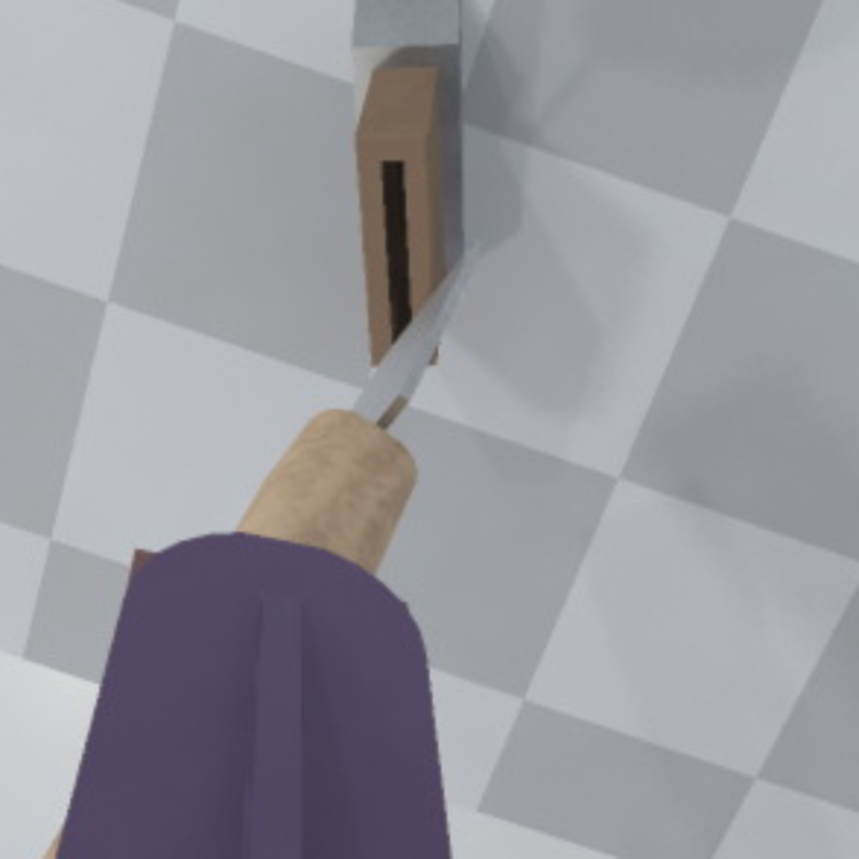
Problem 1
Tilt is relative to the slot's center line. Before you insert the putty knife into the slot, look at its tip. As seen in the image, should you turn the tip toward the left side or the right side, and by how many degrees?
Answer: The left side, 11 degrees

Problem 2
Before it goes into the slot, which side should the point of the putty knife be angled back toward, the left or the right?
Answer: It should be angled back toward the left.

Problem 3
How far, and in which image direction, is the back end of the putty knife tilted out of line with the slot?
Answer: 11° to the left

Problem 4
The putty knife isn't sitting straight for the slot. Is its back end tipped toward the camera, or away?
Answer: Away

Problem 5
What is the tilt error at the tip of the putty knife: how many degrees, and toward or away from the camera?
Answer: 3° toward the camera

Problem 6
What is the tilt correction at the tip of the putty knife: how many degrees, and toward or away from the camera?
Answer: 3° away from the camera

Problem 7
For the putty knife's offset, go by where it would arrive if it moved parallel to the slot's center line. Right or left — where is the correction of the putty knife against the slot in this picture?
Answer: Left

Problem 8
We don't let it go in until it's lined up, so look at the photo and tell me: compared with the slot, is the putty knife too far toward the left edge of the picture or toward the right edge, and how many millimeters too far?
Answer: Toward the right edge, 5 mm

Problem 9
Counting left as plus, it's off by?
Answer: -5 mm

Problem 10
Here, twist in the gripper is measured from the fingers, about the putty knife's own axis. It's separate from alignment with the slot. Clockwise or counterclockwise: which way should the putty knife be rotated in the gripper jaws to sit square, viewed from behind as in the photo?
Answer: Counterclockwise

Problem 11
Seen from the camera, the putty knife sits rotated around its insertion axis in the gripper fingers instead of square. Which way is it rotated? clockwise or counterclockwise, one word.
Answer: clockwise

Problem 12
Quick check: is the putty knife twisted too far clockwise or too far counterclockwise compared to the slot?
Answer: clockwise

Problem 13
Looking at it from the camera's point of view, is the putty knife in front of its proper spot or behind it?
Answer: front

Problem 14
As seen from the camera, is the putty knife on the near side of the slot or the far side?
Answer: near

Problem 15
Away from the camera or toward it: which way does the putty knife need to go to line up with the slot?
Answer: away
